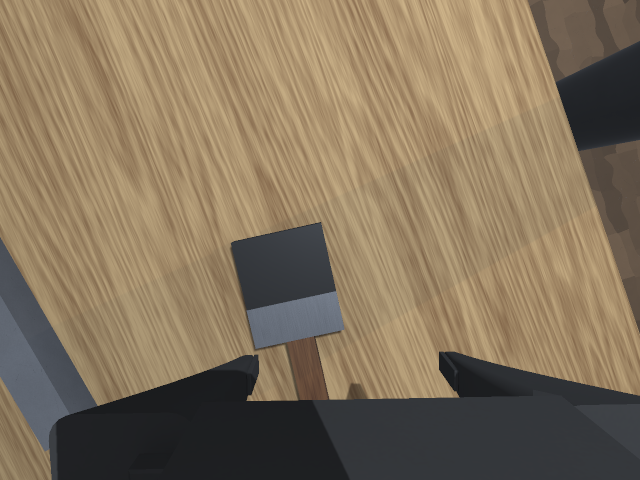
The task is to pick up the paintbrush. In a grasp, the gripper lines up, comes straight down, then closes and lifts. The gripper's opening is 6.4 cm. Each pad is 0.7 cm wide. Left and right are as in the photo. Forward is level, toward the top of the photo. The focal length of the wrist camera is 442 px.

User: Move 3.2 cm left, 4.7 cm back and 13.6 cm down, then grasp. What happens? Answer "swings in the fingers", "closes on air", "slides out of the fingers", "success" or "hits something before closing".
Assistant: success

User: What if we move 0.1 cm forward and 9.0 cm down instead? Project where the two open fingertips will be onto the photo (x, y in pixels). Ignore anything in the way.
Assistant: (280, 301) and (394, 299)

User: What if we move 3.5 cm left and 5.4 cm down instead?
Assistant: (199, 321) and (333, 319)

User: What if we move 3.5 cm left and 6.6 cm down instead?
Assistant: (205, 315) and (332, 312)

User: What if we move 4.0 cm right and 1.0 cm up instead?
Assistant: (374, 374) and (565, 370)

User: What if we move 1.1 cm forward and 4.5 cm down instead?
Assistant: (271, 302) and (412, 299)

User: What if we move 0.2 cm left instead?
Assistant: (252, 363) and (431, 360)

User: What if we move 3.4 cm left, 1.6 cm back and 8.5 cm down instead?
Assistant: (217, 335) and (333, 333)

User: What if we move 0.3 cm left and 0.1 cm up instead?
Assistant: (249, 364) and (430, 361)
